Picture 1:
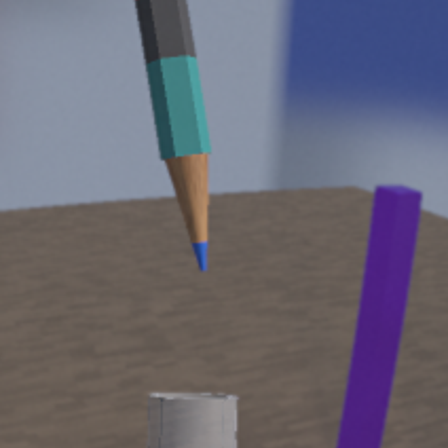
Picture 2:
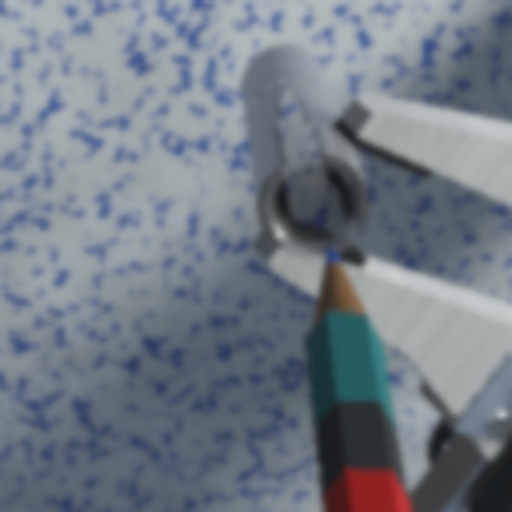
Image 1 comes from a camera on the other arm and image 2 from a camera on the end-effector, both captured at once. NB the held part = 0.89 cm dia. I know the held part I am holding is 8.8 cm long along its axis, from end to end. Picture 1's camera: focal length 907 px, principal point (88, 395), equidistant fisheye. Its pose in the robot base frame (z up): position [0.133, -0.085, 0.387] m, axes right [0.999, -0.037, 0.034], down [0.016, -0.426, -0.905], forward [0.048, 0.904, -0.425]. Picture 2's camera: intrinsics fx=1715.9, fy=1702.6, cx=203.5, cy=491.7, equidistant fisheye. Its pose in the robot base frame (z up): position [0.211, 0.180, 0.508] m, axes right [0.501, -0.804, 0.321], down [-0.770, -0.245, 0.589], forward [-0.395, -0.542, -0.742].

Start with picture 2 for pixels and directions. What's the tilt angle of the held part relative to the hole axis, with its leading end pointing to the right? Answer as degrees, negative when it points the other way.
3

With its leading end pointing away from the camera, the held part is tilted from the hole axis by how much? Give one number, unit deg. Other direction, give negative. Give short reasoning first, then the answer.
If it were straight, the held part would be seen about 20° from end-on
It's seen about 32° from end-on
Its rear end leans 32 - 20 = 12° further from the camera, so its leading end points nearer to the camera
Answer: -12

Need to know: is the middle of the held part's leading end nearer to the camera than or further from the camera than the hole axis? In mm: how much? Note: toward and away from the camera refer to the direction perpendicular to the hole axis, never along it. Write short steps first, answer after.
Picture 2: leading end at (330, 250), hole at (313, 206)
Picture 1: leading end at (203, 270), hole at (192, 395)
Let g be the gap along the axis, d the offset away from picture 2's camera, and s the offset to the right in picture 2
s ≈ 0.8 mm
In picture 2 it looks 5.7 mm out along the axis: 0.32 g + 0.95 d = 5.7
In picture 1 it looks 21.4 mm out along the axis: 1.0 g - 0.06 d - 0.04 s = 21.4
Solving: g = 21.4 mm, d = -1.2 mm
Answer: Nearer, 1.2 mm
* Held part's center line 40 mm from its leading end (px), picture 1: (167, 41)
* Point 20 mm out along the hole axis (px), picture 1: (195, 278)
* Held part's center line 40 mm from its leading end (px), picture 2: (358, 450)
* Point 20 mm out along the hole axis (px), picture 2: (325, 256)
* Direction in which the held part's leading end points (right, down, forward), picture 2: [-0.01, -0.63, 0.77]
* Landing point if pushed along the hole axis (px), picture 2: (317, 197)
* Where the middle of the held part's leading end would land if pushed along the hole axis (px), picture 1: (200, 395)

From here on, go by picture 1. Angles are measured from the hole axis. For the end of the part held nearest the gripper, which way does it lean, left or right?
left

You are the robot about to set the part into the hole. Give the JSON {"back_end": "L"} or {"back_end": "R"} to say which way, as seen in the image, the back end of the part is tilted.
{"back_end": "L"}

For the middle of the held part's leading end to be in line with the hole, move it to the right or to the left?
Left

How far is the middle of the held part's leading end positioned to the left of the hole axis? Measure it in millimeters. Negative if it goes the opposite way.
-1.3
